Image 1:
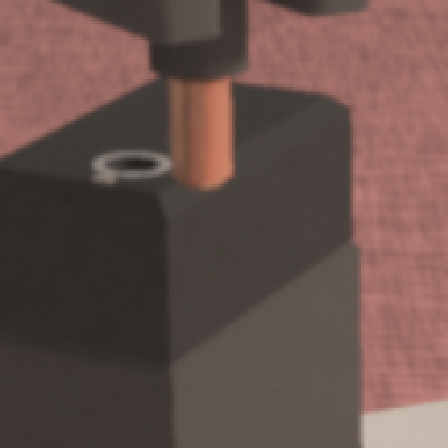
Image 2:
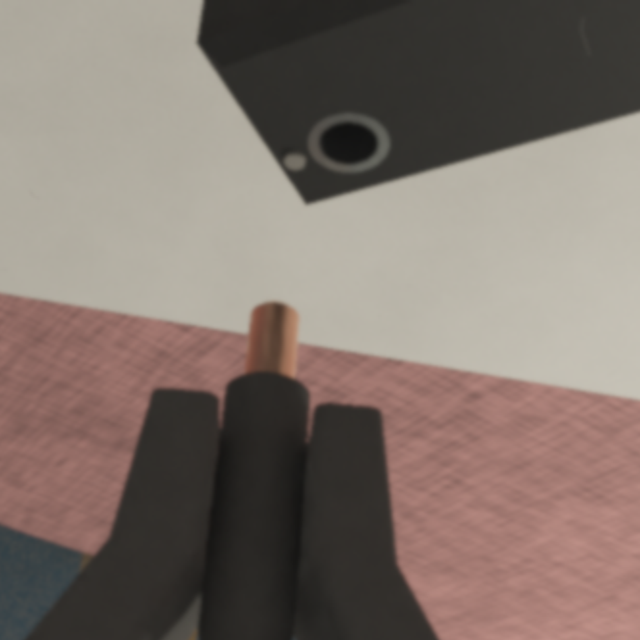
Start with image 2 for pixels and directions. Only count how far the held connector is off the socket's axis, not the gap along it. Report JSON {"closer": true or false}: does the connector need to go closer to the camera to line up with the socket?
{"closer": true}
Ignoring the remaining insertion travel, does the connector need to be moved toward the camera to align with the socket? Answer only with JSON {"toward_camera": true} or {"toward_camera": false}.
{"toward_camera": true}
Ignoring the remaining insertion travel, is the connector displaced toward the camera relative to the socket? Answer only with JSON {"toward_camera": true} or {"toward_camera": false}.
{"toward_camera": false}
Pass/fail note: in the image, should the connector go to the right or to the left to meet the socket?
To the right
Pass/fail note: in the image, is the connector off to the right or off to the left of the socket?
Off to the left
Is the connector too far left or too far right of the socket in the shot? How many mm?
Left, 6 mm
